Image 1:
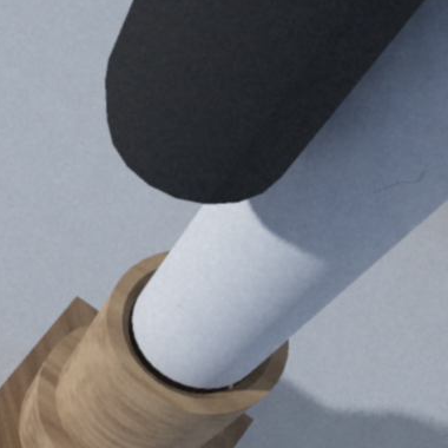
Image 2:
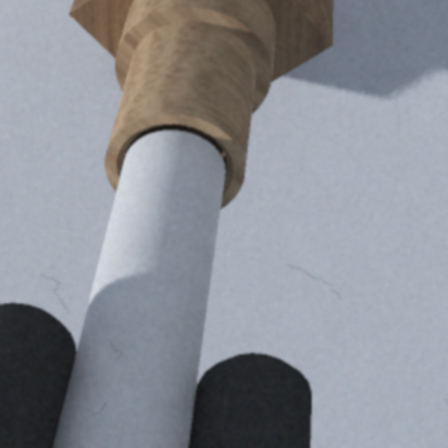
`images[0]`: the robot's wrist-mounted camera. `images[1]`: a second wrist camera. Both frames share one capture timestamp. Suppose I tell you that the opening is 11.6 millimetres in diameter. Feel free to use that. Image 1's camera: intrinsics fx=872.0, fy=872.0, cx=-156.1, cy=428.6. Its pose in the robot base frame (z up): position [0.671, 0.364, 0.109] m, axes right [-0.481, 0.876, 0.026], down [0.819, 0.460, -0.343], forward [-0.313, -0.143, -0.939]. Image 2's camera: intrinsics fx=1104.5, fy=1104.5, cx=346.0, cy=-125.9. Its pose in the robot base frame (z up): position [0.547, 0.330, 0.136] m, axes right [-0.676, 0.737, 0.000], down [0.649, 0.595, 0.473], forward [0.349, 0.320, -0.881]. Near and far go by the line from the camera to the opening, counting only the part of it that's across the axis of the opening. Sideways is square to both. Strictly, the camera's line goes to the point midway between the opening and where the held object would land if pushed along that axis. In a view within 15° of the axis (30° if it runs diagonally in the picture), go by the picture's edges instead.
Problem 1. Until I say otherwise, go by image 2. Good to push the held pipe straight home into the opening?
Yes. It's lined up and straight, so slide it straight in.
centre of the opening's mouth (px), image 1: [197, 328]
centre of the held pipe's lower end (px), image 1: [198, 327]
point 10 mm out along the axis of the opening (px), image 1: [251, 269]
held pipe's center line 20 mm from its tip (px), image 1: [323, 188]
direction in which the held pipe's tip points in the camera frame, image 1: [-0.03, 0.34, 0.94]
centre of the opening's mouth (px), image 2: [175, 168]
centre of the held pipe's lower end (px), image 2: [174, 169]
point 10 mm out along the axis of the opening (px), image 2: [162, 236]
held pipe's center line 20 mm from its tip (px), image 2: [146, 316]
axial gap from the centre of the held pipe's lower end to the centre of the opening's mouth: 0 mm
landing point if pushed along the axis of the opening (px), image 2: [175, 168]
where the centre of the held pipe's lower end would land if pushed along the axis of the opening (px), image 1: [197, 328]
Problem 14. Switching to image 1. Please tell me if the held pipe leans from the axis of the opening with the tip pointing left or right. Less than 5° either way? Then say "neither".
neither
